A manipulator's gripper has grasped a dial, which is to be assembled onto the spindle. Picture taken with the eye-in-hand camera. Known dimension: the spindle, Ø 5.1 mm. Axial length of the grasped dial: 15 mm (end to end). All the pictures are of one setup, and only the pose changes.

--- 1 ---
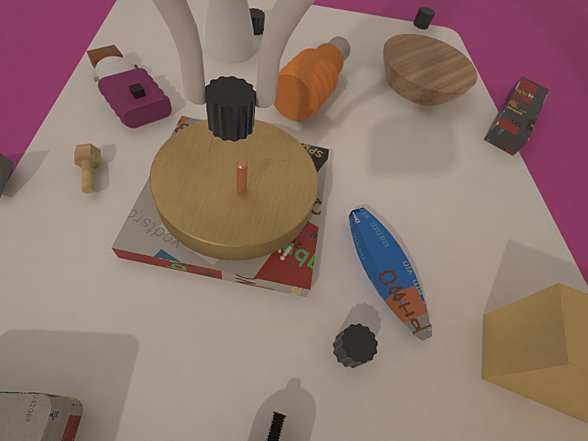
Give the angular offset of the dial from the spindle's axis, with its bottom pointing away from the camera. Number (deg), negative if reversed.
0
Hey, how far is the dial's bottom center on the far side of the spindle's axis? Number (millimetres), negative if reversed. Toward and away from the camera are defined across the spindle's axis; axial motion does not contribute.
-5
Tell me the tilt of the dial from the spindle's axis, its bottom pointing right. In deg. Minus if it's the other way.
0
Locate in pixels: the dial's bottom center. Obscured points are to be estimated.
[231, 125]
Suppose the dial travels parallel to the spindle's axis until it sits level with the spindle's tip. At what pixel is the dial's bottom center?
[231, 171]
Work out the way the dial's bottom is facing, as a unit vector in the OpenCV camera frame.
[-0.15, 0.53, 0.84]

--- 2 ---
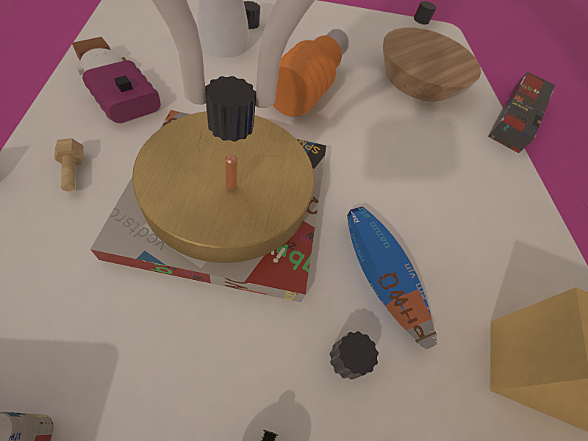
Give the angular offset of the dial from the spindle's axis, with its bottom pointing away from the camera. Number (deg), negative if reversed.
0
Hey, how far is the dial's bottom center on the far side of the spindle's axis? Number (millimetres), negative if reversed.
0
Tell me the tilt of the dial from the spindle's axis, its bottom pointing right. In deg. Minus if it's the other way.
0
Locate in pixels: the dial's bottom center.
[231, 125]
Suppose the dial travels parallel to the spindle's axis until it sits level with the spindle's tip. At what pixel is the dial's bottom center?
[231, 157]
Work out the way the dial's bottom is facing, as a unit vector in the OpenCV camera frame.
[-0.15, 0.53, 0.83]

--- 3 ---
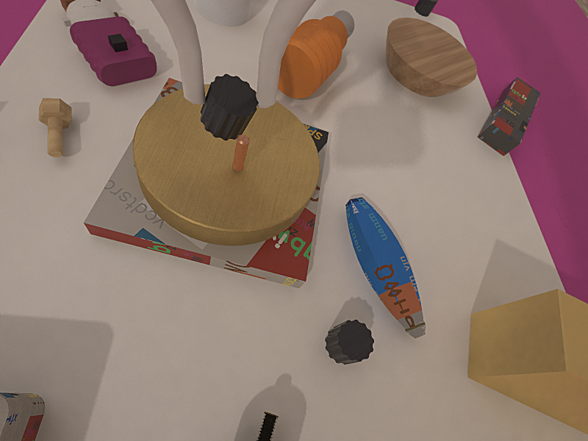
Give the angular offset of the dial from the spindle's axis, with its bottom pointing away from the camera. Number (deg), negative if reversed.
+6
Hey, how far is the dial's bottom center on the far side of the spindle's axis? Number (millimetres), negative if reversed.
-1
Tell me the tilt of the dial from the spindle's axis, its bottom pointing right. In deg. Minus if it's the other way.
-12
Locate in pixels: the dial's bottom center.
[222, 120]
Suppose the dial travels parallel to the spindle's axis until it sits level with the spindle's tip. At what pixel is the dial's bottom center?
[221, 135]
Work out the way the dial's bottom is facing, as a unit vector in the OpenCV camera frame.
[-0.46, 0.34, 0.82]

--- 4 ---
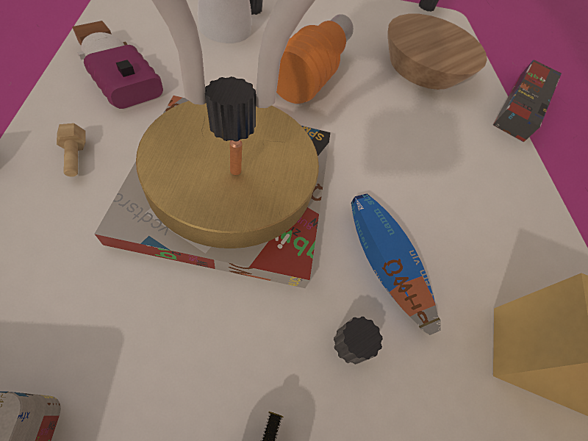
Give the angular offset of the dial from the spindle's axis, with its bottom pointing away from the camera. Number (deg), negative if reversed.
-5
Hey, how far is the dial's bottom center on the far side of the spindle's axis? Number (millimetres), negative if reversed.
-5
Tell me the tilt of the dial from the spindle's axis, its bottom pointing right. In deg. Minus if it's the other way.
+3
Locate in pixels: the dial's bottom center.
[232, 126]
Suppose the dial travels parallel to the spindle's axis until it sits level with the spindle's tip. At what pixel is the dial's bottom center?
[232, 150]
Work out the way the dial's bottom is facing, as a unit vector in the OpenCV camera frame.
[-0.09, 0.59, 0.81]

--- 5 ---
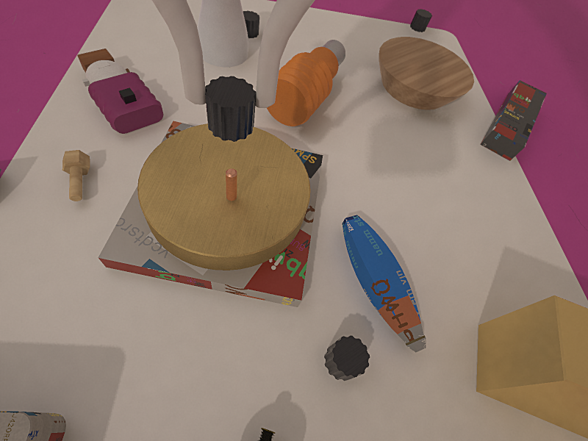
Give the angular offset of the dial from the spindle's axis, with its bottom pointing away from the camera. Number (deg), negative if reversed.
0
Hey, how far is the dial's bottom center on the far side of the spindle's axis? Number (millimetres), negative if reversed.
0
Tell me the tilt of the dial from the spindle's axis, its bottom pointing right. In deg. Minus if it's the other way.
0
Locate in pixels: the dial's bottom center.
[231, 125]
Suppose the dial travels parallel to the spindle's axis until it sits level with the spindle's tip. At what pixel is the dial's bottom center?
[231, 171]
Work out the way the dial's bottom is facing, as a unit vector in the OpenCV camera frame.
[-0.15, 0.53, 0.84]

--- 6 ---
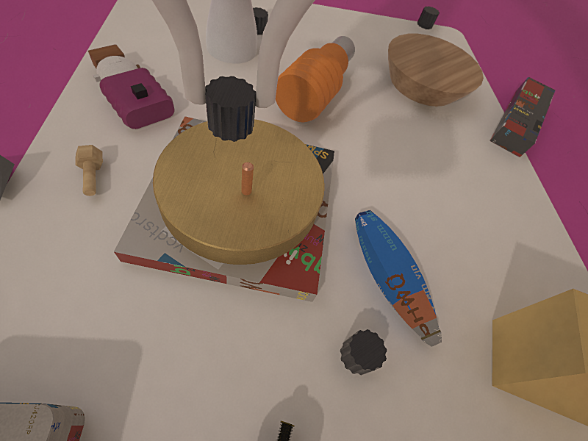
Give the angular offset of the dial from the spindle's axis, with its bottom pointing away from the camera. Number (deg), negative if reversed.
0
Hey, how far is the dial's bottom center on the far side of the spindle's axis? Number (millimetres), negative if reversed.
-2
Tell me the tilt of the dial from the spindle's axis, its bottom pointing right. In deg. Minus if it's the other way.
0
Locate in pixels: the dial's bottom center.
[231, 125]
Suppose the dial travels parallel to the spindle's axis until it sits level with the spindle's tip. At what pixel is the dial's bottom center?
[231, 167]
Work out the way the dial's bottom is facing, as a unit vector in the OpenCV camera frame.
[-0.15, 0.53, 0.84]

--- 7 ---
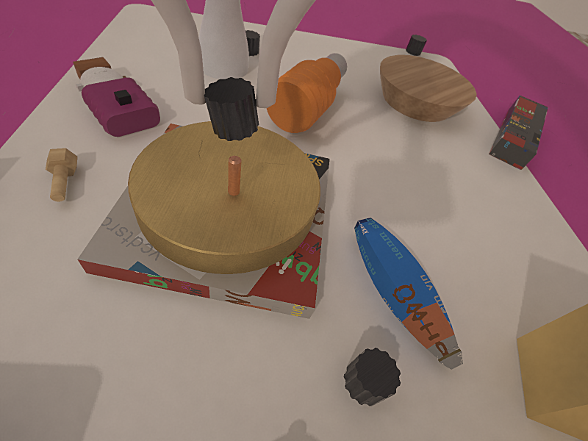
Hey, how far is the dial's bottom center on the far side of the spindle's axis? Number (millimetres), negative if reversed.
+3
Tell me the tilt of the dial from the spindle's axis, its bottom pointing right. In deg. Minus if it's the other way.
+11
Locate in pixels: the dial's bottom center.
[236, 127]
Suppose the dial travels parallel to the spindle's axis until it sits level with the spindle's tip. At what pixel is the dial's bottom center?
[235, 153]
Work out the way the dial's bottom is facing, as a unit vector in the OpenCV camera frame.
[0.04, 0.63, 0.78]

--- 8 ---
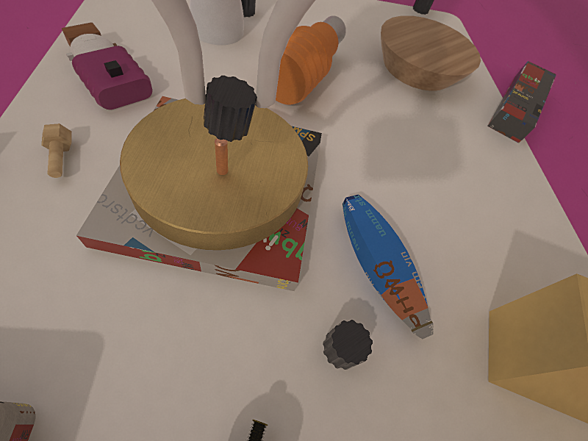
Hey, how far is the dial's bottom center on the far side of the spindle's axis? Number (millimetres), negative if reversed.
-3
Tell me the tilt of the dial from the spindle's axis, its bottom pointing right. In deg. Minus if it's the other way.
-9
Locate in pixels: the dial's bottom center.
[226, 124]
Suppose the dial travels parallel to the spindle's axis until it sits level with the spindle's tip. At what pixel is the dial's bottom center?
[227, 146]
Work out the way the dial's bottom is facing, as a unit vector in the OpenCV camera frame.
[-0.30, 0.52, 0.80]
